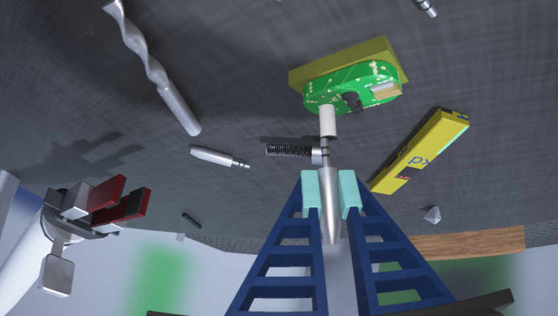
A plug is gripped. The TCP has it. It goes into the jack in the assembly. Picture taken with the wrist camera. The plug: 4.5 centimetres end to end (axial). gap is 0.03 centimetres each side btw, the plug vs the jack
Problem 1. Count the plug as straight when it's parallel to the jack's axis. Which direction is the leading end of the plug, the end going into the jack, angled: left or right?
left
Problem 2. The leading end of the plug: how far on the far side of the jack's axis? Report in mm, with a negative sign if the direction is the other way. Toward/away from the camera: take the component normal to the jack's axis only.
-1
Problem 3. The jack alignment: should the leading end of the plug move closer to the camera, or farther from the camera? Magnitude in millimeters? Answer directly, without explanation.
farther, 1 mm
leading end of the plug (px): [324, 138]
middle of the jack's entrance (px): [328, 138]
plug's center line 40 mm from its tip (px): [331, 231]
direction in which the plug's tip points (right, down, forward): [-0.04, -0.96, 0.28]
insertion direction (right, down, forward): [0.00, -0.96, 0.28]
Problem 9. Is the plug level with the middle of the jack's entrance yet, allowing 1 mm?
yes
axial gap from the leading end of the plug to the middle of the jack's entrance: 0 mm
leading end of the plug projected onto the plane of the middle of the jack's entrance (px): [324, 137]
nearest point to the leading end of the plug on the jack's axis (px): [328, 138]
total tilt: 2.4°
